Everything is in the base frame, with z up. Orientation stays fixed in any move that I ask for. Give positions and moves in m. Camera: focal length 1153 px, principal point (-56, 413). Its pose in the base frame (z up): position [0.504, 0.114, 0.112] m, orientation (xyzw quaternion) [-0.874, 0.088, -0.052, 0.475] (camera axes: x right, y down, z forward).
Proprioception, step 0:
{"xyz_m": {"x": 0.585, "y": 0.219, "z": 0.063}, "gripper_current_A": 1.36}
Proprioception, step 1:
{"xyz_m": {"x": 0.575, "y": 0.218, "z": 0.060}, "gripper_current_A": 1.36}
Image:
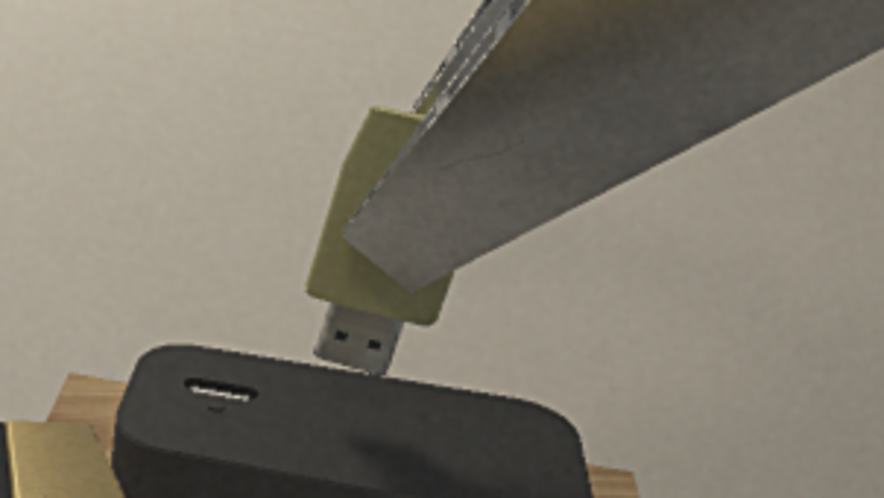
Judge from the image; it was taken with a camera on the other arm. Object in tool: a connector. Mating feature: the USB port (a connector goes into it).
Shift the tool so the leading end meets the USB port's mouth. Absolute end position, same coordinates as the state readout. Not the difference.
{"x": 0.563, "y": 0.225, "z": 0.054}

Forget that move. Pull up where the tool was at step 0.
{"x": 0.585, "y": 0.219, "z": 0.063}

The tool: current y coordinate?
0.218
